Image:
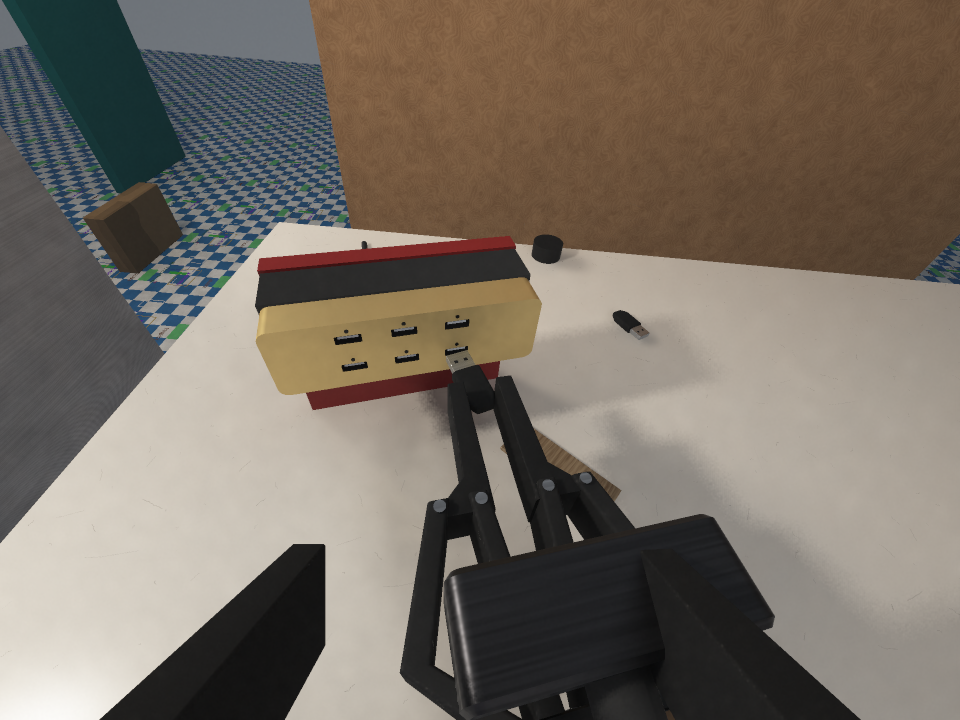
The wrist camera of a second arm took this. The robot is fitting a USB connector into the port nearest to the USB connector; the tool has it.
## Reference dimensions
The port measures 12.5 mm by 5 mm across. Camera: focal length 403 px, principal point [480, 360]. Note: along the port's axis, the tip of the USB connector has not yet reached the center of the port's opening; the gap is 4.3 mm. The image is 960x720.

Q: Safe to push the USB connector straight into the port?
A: No. Tilt the USB connector's rear end 7.9 degrees to the left and 5.2 degrees nearer to the camera, pivoting on its tip. Shift the USB connector 0.7 mm to the right and 1.3 mm further from the camera. Then push it straight in.
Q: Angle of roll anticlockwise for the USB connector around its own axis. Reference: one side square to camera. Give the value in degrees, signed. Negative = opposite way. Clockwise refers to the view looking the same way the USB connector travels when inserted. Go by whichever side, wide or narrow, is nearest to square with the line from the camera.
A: -20.0
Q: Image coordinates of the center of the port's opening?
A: [456, 351]
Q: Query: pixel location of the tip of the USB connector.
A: [456, 355]
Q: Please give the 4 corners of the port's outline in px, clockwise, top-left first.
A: [445, 349], [468, 345], [467, 352], [445, 356]
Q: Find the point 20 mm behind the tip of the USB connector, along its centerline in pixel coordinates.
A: [471, 383]
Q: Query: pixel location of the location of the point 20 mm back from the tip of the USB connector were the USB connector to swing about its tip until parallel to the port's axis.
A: [466, 383]
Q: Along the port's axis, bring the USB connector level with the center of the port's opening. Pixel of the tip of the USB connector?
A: [454, 349]
